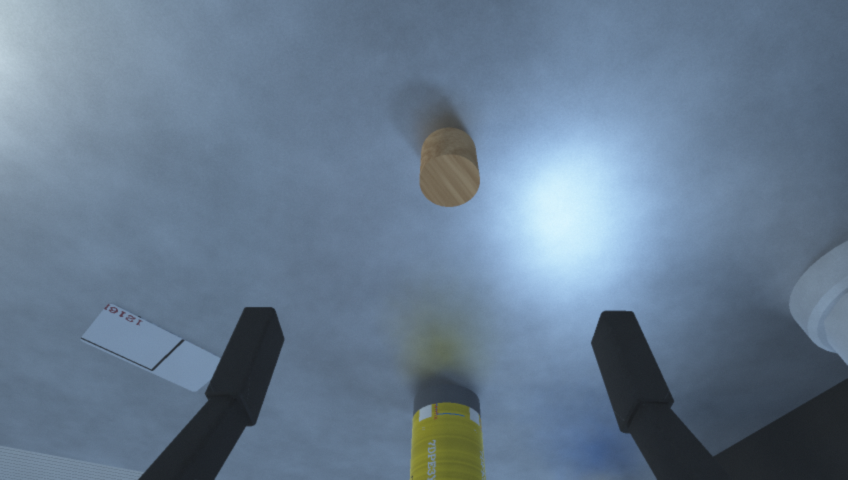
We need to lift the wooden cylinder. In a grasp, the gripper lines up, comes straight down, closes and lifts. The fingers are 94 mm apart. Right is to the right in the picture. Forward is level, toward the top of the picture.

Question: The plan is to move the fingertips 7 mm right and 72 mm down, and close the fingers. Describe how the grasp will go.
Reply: The fingers miss it, and close on air.
